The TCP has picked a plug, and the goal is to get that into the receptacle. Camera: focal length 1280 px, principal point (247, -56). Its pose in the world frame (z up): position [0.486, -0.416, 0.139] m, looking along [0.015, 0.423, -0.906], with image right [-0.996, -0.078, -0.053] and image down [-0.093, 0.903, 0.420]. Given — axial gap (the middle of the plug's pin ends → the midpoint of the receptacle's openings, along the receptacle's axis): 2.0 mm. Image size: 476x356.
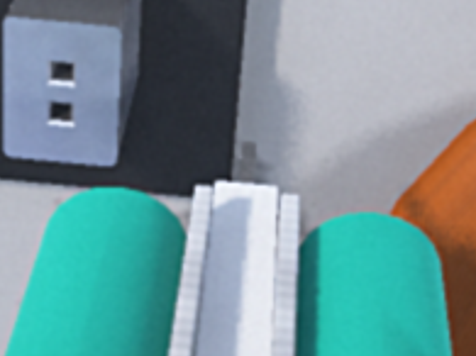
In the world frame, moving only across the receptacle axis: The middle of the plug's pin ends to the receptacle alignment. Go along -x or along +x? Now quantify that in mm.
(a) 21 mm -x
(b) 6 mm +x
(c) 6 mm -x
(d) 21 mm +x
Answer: d
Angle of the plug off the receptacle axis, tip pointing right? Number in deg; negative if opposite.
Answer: 0
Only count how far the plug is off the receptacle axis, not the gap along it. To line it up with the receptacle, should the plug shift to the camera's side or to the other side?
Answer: the camera's side
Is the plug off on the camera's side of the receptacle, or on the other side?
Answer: the other side
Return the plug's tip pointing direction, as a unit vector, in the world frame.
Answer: [0.01, 0.00, -1.00]
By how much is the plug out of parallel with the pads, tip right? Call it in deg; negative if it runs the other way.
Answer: -1
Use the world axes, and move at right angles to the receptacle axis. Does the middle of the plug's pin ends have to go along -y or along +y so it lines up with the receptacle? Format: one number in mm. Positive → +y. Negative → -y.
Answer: -6
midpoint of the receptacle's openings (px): (61, 93)
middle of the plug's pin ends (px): (247, 167)
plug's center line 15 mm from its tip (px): (240, 257)
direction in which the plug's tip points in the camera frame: [0.04, -0.42, 0.91]
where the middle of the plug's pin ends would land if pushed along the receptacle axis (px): (248, 156)
